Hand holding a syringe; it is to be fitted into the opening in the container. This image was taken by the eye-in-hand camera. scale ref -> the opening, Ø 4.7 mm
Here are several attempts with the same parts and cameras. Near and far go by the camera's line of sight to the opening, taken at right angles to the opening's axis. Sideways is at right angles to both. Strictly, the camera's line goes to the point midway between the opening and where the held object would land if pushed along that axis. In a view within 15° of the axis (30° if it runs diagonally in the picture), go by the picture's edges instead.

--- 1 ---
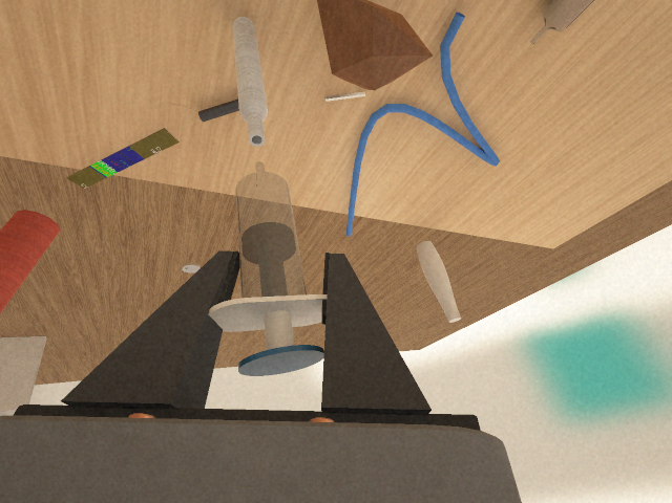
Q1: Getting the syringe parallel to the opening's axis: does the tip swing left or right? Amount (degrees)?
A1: 0°
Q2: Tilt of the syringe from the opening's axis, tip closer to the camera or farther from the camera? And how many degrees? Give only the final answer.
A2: 0°
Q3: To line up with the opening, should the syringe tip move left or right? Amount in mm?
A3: 0.1 mm right
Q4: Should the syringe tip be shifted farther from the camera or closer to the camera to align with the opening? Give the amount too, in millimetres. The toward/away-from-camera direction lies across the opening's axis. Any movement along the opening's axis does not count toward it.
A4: 0.1 mm closer
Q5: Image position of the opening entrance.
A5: [257, 140]
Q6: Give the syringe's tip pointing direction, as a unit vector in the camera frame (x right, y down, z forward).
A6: [-0.20, -0.84, 0.51]

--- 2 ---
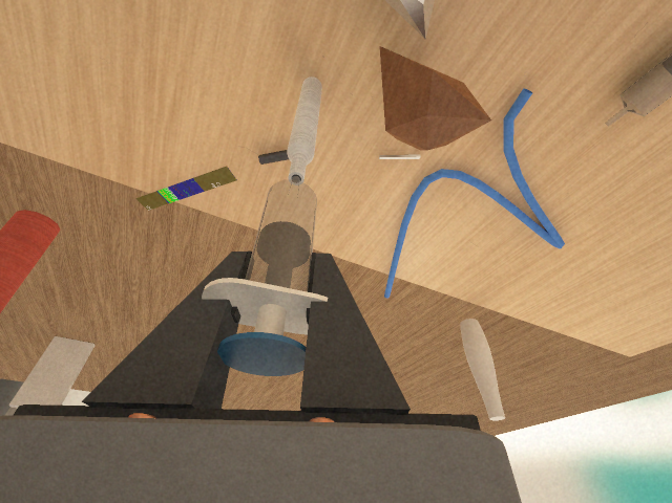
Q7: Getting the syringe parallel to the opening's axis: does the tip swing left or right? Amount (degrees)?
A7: 0°
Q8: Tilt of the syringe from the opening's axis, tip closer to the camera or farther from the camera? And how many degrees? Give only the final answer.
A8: 0°
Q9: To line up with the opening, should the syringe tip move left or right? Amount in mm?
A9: 0.0 mm
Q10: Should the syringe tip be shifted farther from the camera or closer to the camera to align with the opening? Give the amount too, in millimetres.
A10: 0.0 mm
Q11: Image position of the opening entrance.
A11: [296, 178]
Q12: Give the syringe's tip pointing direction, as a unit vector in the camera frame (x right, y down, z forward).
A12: [0.02, -0.74, 0.67]

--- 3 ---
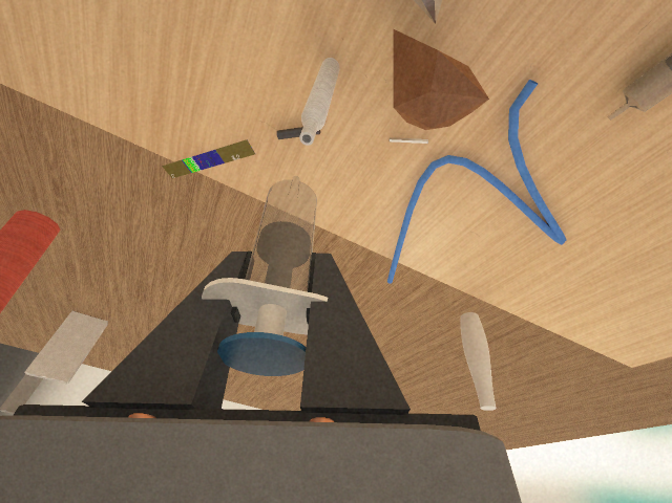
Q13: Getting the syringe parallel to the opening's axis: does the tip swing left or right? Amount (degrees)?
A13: 5° right
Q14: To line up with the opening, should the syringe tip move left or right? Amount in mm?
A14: 1.2 mm left
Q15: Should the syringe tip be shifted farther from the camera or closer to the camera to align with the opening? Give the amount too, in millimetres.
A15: 3.5 mm closer
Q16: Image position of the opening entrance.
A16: [306, 138]
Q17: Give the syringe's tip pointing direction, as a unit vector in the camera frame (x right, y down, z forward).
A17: [0.02, -0.74, 0.67]

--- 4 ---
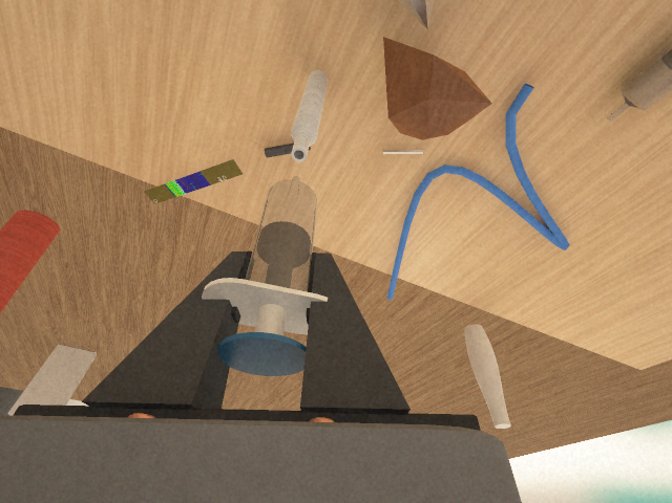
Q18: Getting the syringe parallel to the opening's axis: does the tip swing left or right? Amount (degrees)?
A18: 2° right
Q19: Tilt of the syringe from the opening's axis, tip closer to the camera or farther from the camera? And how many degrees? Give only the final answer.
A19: 2° closer
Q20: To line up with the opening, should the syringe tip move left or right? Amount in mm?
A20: 1.4 mm left
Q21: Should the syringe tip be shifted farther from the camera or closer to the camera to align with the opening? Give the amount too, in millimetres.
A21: 6.2 mm closer
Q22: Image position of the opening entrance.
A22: [299, 154]
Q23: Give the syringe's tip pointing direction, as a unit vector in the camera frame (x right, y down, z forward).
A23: [0.02, -0.74, 0.67]

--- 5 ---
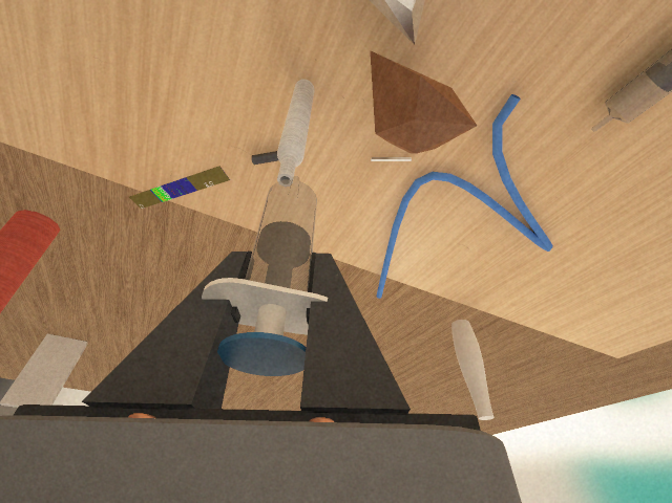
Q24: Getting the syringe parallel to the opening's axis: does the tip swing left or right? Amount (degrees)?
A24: 0°
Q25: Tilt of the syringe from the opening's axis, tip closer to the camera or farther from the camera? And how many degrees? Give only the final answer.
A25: 0°
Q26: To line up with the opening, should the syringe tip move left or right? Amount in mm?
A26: 4.8 mm left
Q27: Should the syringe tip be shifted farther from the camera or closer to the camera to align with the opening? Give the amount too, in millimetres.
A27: 3.4 mm farther
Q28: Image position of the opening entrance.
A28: [285, 180]
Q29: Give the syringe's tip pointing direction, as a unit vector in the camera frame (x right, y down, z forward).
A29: [0.02, -0.74, 0.67]
